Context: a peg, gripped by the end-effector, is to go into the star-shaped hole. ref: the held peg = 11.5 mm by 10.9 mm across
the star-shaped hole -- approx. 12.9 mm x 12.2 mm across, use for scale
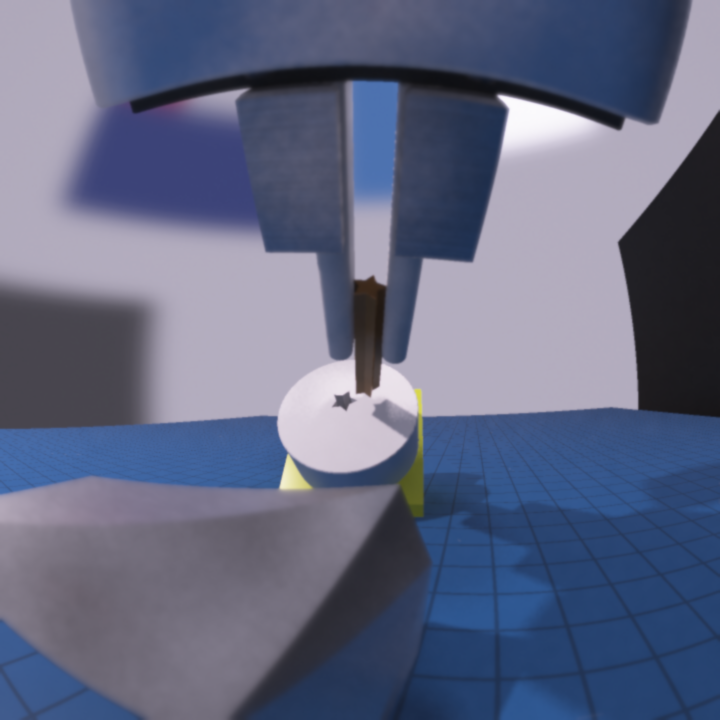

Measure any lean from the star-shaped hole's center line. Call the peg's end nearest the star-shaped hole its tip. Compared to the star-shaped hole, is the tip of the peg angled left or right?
Left.
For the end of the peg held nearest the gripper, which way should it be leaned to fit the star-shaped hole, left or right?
left
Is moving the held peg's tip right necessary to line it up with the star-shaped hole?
No
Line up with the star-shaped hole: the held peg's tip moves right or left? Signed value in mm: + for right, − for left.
-11.5
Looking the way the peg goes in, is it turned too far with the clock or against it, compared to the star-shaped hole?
Against it
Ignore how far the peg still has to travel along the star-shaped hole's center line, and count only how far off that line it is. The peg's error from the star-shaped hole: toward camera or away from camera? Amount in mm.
Toward camera, 3.1 mm.
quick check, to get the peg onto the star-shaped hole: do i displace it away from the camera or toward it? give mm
away from the camera, 3.1 mm
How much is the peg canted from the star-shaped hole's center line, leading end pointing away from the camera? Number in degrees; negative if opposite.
13
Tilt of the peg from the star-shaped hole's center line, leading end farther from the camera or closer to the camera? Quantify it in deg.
13° farther
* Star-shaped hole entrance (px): [343, 400]
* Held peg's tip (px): [366, 387]
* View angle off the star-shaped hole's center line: 41°
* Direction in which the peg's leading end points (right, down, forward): [0.00, 0.57, 0.82]
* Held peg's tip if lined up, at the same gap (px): [340, 388]
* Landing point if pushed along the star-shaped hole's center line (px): [368, 400]
